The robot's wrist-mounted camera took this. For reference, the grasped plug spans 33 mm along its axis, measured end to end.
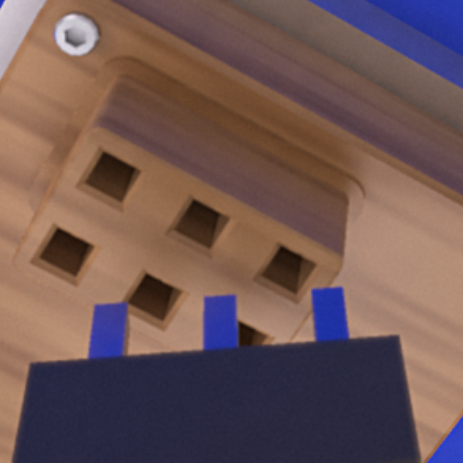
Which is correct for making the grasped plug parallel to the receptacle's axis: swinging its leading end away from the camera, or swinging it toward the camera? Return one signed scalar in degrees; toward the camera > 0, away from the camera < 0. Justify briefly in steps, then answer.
Leading end at (223, 351)
10 mm back along its center line: (223, 410)
If it were straight, that would be at (211, 405)
The difference has a component of 3.1 px away from the camera
At about 7.7 px/mm, that's 3.1 / 7.7 = 0.4 mm
Its tail end leans asin(0.4 / 10) = 2° that way, so its leading end points toward the camera
=> -2
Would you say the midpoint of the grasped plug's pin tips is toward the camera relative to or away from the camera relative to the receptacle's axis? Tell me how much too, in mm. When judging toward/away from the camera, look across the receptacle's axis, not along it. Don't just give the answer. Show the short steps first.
Leading end at (223, 351), receptacle at (177, 264)
Gap along the axis ≈ 11.2 mm
Pushed straight in, it lands at (235, 297)
Its miss has a component of 18.6 px away from the camera
Scale that way ≈ 7.1 px/mm
Offset = 18.6 / 7.1 = 2.6 mm
=> Away, 2.6 mm
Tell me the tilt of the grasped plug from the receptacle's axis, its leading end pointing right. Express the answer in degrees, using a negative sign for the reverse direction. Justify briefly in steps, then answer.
Leading end at (223, 351)
10 mm back along its center line: (223, 410)
If it were straight, that would be at (211, 405)
The difference has a component of 13.0 px right
At about 9.29 px/mm, that's 13.0 / 9.29 = 1.4 mm
Its tail end leans asin(1.4 / 10) = 8° that way, so its leading end points left
=> -8
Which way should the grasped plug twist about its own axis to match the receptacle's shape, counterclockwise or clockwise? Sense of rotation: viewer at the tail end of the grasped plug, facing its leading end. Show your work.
Across its leading end, its midline runs from (100, 360) to (344, 341)
Matched to the receptacle, that would run from (113, 306) to (327, 393)
So it's rolled about 32° counterclockwise
=> Clockwise
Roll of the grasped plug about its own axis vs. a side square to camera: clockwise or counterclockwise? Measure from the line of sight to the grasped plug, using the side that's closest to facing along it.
Counterclockwise
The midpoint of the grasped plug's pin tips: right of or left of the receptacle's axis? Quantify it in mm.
Right, 7.8 mm
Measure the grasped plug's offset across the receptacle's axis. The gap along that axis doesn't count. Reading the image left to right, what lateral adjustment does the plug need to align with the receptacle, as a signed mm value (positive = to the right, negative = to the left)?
-7.8 mm
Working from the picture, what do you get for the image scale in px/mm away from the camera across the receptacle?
7.2
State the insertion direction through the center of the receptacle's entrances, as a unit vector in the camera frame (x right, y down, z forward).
[0.00, -0.36, 0.93]
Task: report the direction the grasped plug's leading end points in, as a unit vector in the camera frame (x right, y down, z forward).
[-0.12, -0.42, 0.90]
